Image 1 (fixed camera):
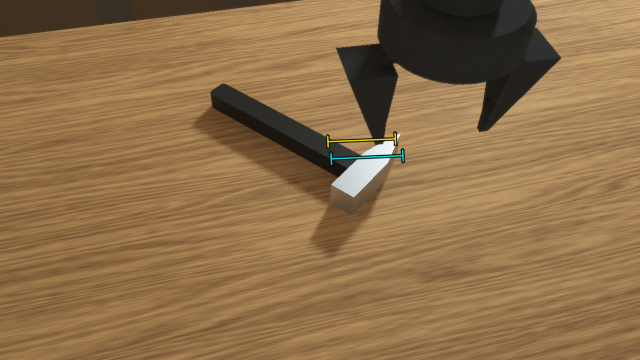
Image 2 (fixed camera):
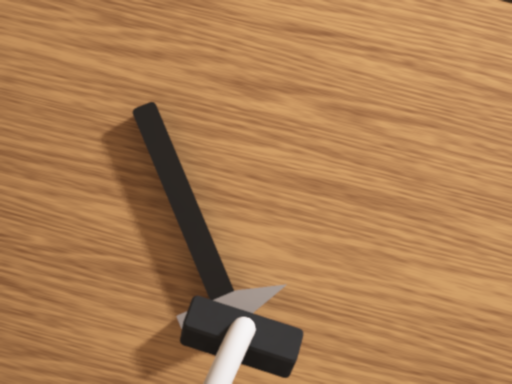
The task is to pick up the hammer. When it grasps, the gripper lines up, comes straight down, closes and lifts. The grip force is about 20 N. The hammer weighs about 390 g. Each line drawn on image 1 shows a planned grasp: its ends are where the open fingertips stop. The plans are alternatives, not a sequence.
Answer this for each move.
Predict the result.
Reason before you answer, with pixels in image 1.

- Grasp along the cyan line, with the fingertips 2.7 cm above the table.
Open fingertips: (331, 158) and (402, 155)
Way in: clear.
Between the pads: nothing. They close 0.2 cm short of it.
Answer: The fingers miss it, and close on air.

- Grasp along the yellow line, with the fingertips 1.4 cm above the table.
Open fingertips: (327, 141) and (395, 138)
Way in: a finger hits the hammer at (327, 139).
Answer: A finger hits the hammer on the way in.
